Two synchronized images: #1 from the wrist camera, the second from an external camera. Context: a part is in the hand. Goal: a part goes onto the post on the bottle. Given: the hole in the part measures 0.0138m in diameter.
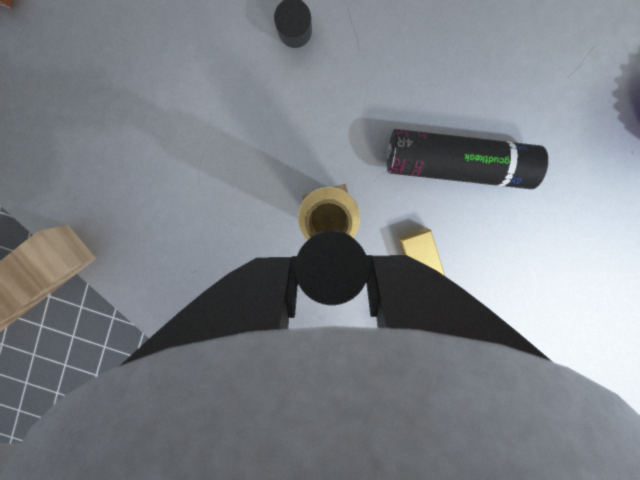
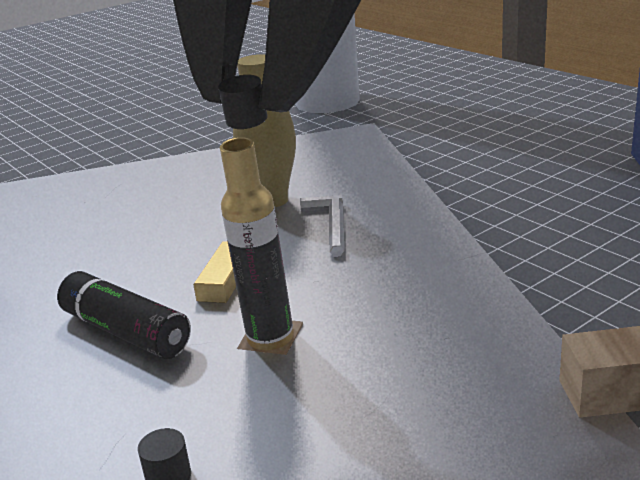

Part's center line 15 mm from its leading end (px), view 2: [239, 84]
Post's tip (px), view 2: [236, 144]
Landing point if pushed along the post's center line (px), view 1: [331, 257]
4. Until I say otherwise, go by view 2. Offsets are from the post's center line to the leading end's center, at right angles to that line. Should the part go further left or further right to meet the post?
left
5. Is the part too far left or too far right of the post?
right
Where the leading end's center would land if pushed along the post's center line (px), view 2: [249, 134]
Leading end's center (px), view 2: [246, 119]
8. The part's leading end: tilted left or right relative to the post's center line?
Right
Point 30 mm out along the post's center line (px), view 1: [328, 232]
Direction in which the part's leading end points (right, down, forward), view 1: [0.02, -0.04, 1.00]
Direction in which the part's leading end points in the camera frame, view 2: [0.13, 0.82, 0.56]
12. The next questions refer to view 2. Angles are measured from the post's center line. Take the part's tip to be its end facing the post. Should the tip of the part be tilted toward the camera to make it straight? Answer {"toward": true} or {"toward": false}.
{"toward": true}
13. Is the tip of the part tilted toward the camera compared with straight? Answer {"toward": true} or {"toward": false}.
{"toward": false}
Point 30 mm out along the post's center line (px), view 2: [223, 70]
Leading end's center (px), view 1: [331, 260]
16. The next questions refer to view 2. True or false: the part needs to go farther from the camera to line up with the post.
False
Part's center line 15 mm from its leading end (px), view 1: [331, 268]
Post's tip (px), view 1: [328, 223]
